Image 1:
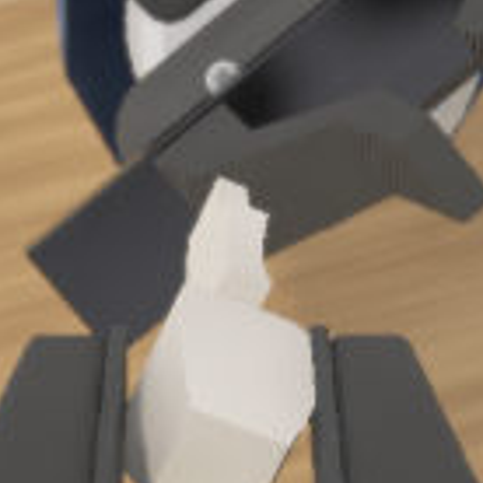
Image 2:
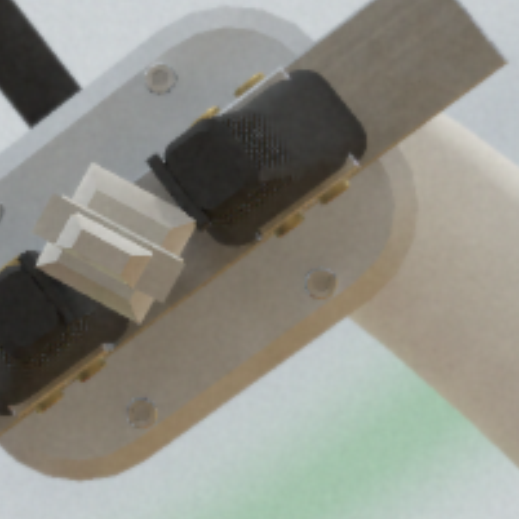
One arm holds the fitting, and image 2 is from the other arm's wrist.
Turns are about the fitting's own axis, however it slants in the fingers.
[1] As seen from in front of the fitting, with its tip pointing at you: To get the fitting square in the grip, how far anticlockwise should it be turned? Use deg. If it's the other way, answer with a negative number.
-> -24

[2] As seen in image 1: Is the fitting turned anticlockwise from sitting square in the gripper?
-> no

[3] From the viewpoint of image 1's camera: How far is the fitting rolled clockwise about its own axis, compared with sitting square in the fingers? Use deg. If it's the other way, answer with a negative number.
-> 24

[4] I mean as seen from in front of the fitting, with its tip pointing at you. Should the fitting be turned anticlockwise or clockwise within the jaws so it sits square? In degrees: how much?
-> clockwise, 24°
